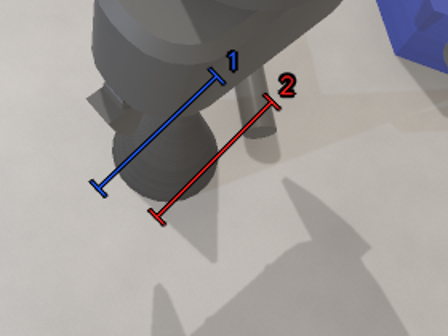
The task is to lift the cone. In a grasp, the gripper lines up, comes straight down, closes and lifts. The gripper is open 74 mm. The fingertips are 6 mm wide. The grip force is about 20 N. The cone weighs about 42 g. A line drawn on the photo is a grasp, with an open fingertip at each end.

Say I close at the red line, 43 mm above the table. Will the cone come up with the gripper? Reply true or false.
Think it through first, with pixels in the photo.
Open fingertips: [156, 217] and [271, 101]
Way in: clear.
Between the pads: nothing. They close 13 mm to the side of it.
Answer: false
